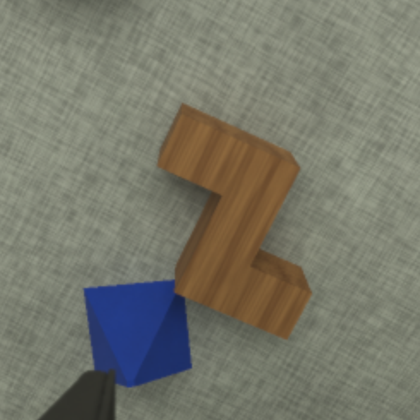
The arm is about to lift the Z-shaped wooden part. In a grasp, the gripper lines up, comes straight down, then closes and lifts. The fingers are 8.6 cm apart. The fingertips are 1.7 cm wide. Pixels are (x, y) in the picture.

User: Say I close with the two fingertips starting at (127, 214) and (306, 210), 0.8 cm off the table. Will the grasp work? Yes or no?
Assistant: Yes
